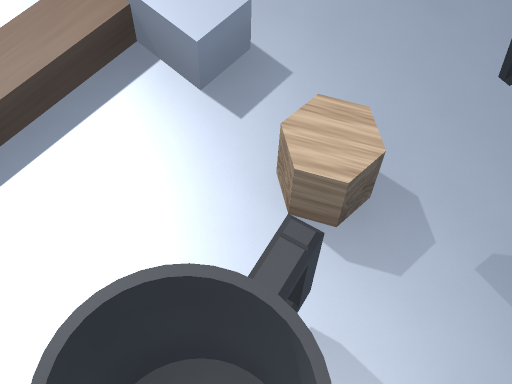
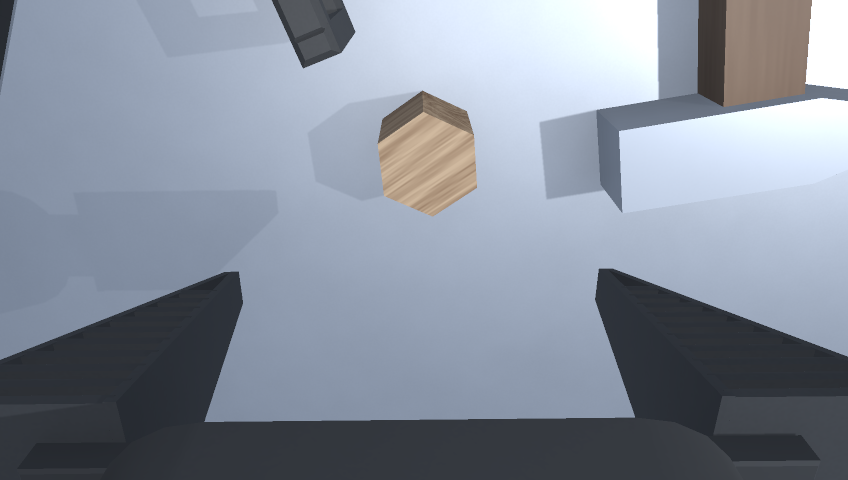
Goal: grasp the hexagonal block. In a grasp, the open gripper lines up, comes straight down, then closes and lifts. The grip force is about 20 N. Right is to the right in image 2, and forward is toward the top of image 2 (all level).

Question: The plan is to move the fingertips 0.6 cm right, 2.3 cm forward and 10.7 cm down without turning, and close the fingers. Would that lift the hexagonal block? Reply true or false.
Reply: false
